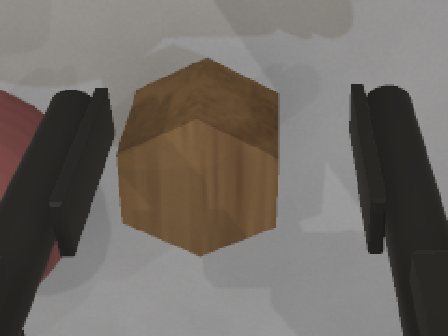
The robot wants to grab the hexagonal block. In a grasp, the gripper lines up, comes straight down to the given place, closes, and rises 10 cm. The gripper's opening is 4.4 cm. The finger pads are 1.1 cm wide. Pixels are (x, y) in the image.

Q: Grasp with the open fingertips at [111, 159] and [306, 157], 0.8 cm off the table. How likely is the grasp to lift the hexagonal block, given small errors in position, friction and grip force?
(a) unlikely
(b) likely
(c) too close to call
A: b
